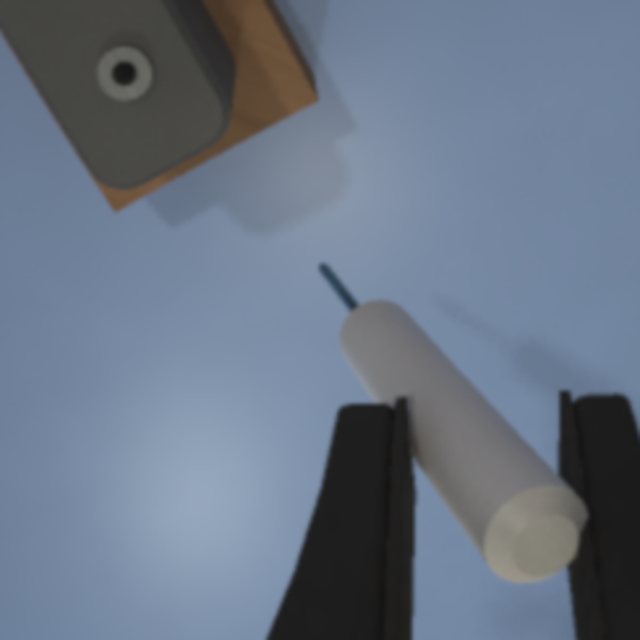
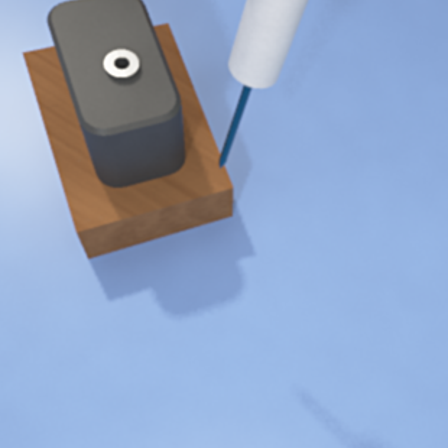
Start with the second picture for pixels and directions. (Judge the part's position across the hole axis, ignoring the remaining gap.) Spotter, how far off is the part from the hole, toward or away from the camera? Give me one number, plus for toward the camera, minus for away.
+39.0 mm
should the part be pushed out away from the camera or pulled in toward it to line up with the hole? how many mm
pushed out away from the camera, 39.0 mm
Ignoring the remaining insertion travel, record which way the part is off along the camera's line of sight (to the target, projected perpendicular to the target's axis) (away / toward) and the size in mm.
Toward, 39.0 mm
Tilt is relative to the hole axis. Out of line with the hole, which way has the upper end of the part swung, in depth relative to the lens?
Away from the lens
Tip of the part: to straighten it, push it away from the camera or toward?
Away
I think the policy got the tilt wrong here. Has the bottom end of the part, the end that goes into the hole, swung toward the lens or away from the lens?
toward
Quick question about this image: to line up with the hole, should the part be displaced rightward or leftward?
It should be displaced leftward.
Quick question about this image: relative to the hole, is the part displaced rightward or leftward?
It's displaced rightward.
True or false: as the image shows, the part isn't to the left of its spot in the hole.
True
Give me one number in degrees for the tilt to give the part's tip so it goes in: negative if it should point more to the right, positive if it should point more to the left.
-12°
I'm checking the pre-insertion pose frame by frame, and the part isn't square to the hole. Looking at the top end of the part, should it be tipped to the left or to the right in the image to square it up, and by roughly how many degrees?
To the left, about 12°
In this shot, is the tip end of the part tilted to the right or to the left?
It's tilted to the left.
